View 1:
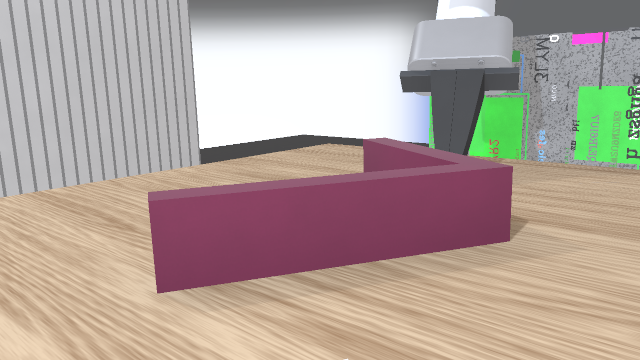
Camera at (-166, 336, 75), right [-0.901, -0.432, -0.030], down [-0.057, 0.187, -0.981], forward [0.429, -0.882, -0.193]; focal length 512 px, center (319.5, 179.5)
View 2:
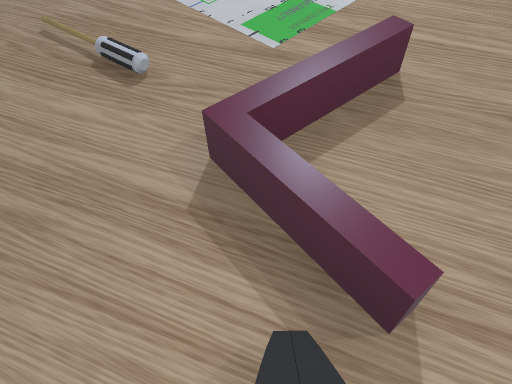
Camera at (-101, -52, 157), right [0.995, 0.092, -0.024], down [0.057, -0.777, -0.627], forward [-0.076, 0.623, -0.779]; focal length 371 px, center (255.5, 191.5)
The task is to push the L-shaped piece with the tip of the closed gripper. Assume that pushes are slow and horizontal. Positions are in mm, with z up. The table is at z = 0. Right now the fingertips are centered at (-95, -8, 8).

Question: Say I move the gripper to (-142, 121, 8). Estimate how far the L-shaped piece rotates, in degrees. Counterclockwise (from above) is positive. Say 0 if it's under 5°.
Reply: -10

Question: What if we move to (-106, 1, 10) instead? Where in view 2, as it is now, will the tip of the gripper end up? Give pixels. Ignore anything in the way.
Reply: (264, 318)
